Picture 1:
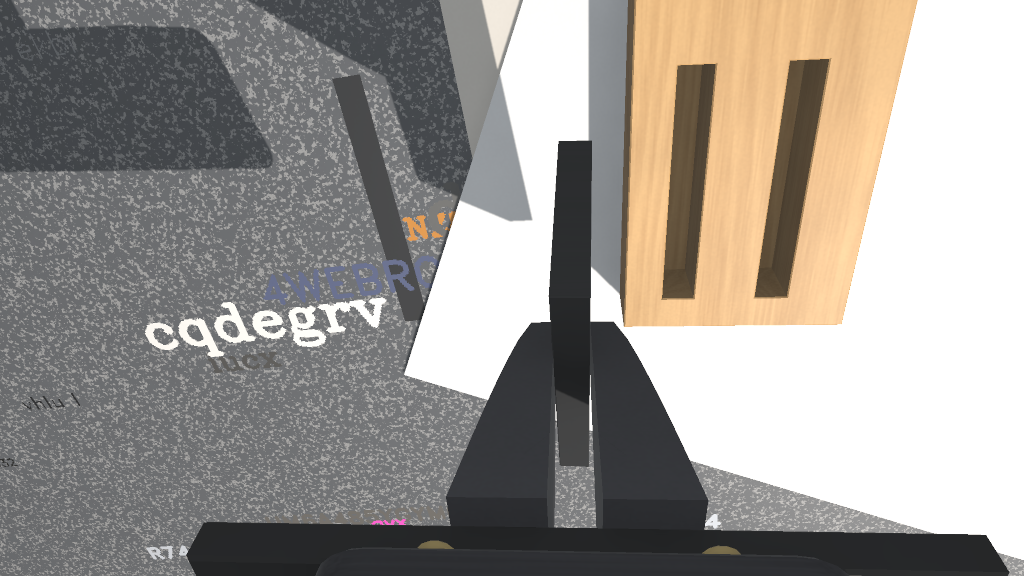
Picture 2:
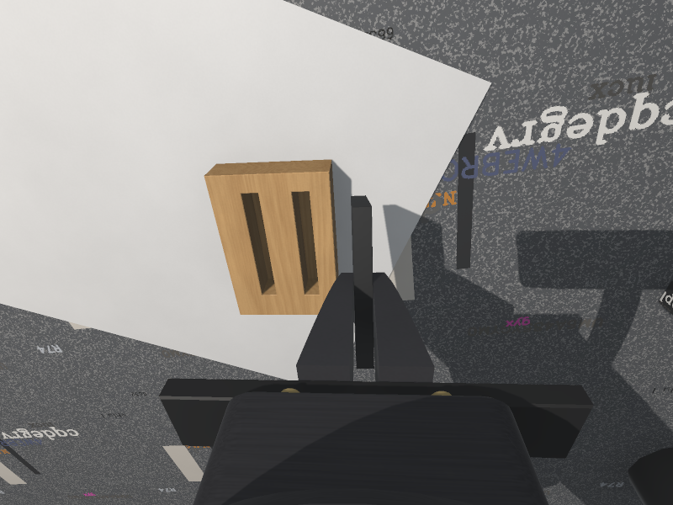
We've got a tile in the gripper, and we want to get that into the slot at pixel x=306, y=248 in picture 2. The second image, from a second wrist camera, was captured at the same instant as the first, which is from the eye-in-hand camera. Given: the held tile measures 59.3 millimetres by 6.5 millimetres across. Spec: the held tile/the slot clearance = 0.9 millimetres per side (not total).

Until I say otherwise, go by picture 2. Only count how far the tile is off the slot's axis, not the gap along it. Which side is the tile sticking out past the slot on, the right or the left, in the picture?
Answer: right
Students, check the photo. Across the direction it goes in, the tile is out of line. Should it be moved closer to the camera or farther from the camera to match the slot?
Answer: Farther
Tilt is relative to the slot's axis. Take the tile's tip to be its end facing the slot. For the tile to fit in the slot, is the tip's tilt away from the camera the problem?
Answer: Yes
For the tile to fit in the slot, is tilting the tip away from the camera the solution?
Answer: No
